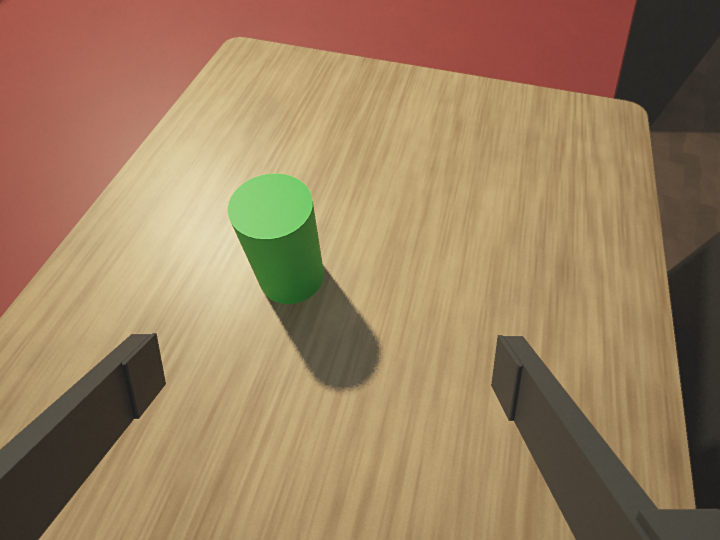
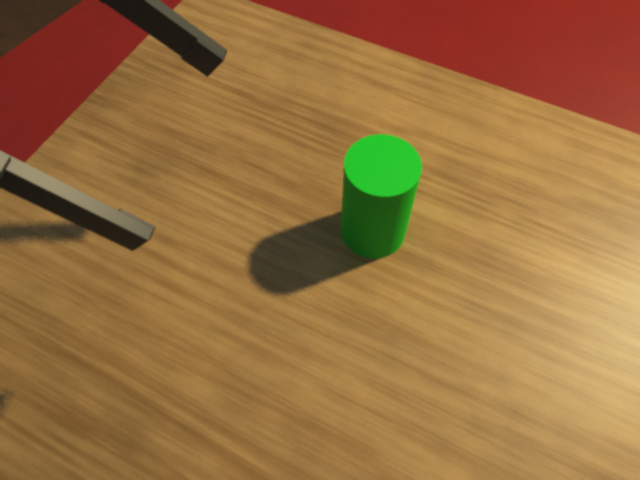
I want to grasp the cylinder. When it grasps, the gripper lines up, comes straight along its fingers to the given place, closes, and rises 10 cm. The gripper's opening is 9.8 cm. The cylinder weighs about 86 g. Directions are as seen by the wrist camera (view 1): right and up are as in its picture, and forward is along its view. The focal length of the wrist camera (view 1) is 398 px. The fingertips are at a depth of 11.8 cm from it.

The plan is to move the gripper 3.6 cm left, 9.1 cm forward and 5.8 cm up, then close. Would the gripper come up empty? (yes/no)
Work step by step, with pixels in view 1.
Open fingertips: (180, 210) and (366, 210)
Their height above the table: 5.9 cm
Way in: clear.
The fingers overlap it by 2.7 cm from their tips.
Width at the pads: 4.1 cm
Once gripped, the pads press on it head-on.
Weight: about 86 g
Center of mass: (282, 244)
The pads can hold that.
Answer: no

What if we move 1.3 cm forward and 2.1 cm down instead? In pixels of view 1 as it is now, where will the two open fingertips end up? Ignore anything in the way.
(181, 414) and (481, 416)

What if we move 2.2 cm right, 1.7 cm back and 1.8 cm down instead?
(217, 445) and (606, 447)

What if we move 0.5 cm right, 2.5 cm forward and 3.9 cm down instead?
(210, 452) and (483, 454)

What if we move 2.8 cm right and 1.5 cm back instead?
(241, 371) and (621, 373)
